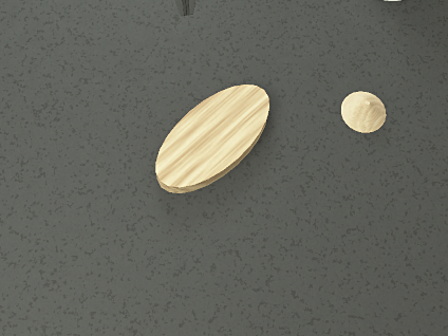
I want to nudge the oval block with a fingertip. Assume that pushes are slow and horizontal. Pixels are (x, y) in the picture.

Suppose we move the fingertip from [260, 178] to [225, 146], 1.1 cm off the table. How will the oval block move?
It slides along with almost no turn.
